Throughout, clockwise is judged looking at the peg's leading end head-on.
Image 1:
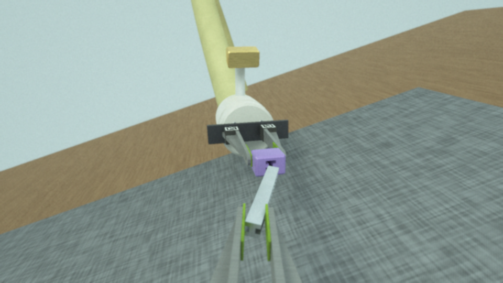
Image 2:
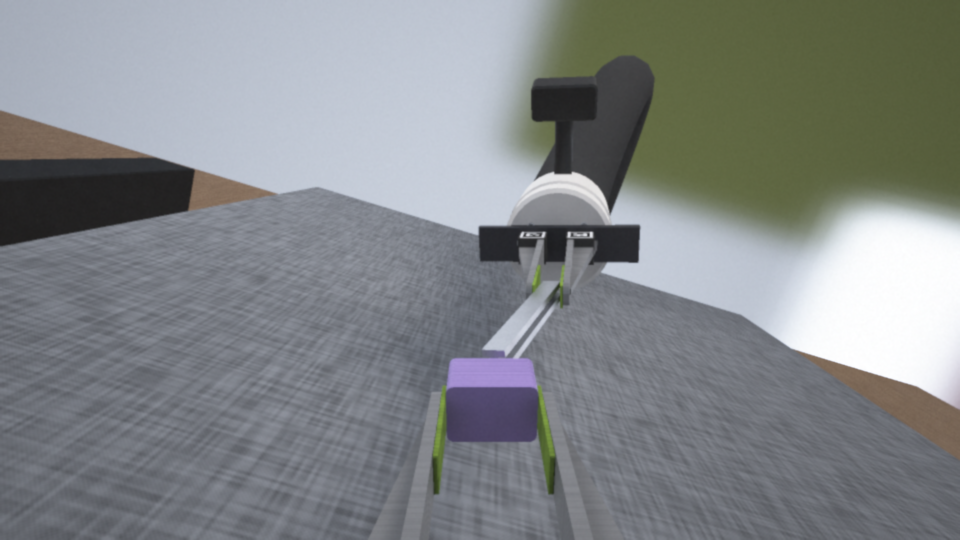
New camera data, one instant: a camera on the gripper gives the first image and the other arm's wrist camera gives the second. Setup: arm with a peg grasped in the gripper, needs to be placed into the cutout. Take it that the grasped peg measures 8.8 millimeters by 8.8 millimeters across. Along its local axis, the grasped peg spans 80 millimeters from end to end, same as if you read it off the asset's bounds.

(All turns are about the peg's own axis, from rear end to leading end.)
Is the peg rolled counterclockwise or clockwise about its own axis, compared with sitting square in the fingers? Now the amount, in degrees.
5.7 degrees counterclockwise
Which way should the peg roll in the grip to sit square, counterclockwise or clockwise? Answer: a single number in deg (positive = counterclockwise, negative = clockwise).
-5.7
